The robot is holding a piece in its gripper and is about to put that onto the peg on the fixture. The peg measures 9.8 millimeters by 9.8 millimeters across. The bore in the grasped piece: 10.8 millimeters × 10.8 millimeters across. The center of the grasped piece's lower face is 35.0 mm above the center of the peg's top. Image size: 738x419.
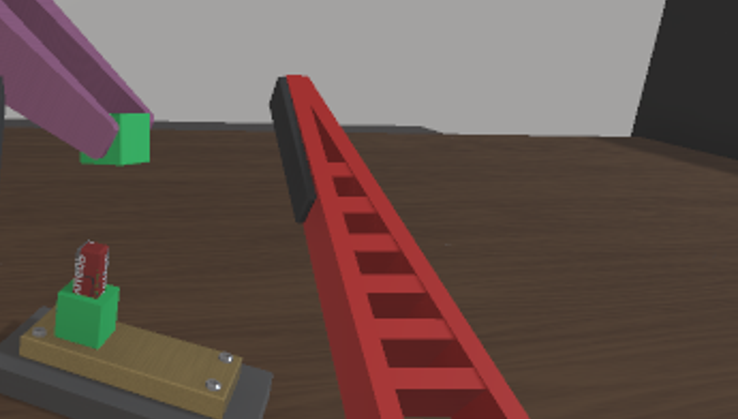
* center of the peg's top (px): (93, 246)
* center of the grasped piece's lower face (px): (115, 162)
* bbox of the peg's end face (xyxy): [80, 240, 106, 251]
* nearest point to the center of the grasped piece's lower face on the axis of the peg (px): (101, 159)
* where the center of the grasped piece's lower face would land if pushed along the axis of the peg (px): (106, 249)
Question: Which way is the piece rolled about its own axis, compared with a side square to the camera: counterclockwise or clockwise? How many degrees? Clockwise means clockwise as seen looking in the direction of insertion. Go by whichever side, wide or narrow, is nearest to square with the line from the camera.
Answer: clockwise, 36°
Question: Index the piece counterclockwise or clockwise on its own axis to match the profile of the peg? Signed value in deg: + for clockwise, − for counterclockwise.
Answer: -16
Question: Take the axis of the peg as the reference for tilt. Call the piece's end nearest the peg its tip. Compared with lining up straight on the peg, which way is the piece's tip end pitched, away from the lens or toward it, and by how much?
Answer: Toward the lens, 11°
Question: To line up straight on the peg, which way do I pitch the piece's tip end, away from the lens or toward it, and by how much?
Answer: Away from the lens, 11°
